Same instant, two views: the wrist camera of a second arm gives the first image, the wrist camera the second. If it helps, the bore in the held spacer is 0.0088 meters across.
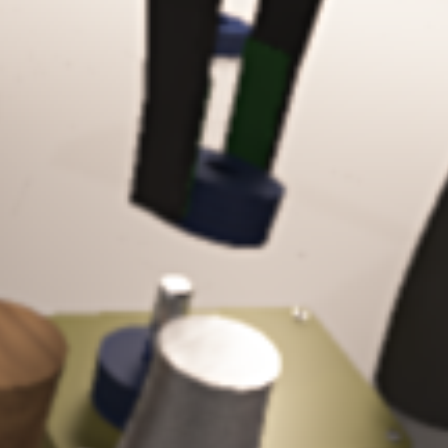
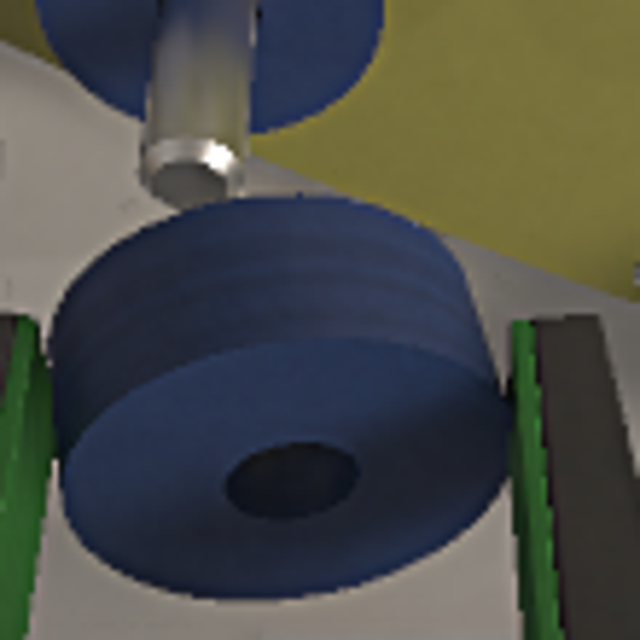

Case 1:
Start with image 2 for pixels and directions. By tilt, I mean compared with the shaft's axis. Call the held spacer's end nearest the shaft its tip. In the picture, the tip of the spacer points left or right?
left
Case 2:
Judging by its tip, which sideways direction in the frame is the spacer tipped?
Left
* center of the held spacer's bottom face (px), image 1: [205, 220]
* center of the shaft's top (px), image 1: [176, 284]
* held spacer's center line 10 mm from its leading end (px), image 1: [218, 180]
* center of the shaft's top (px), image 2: [189, 186]
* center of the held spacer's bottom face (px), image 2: [262, 337]
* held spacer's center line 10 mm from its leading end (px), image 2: [284, 446]
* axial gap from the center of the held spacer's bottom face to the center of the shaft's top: 15.2 mm
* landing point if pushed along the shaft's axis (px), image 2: [270, 189]
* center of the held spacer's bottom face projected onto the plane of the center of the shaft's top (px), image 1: [192, 277]
